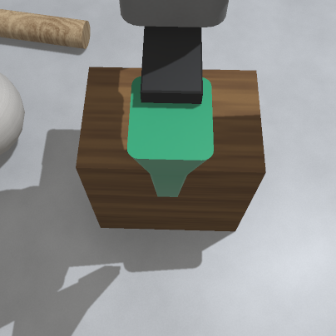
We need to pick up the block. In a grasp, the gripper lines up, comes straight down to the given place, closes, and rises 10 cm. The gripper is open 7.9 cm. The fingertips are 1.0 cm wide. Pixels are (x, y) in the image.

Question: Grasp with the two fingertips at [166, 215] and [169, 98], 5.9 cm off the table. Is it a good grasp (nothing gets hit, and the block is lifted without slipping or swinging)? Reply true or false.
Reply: true
